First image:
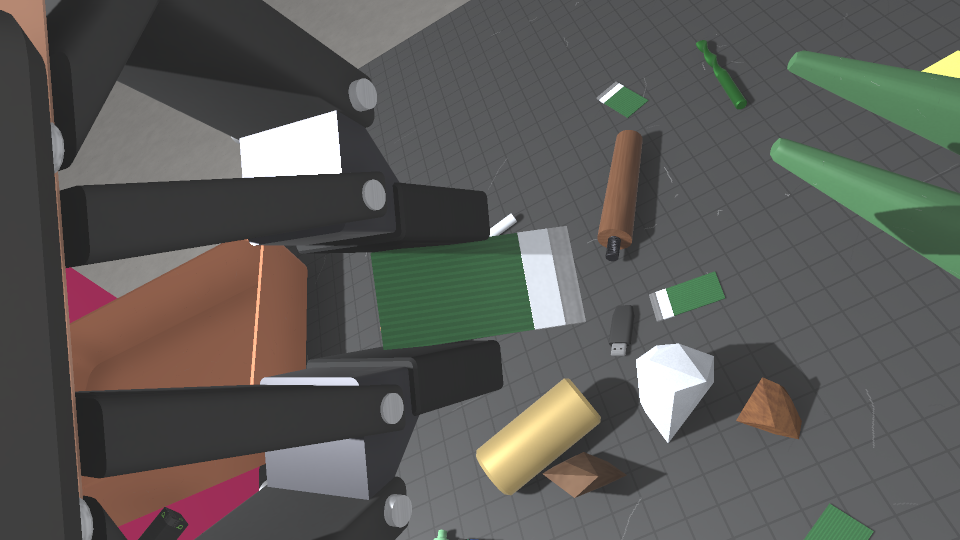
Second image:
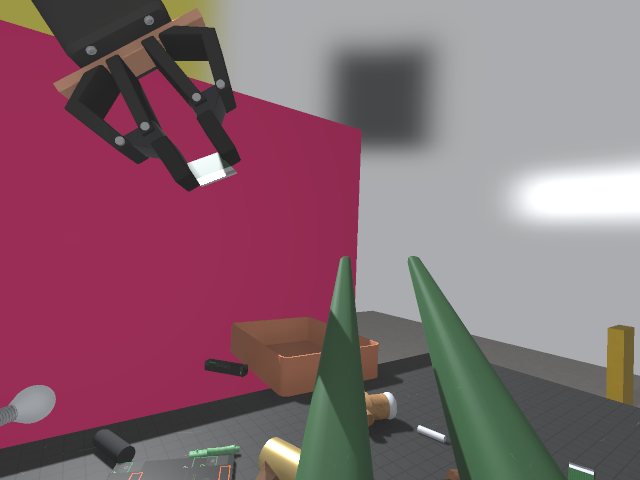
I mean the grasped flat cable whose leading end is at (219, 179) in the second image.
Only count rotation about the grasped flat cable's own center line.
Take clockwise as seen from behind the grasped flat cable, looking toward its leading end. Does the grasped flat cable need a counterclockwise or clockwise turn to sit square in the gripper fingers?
Clockwise
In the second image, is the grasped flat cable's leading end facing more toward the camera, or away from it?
Toward
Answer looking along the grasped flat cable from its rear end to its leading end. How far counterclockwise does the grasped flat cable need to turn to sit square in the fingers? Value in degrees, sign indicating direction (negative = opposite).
-12
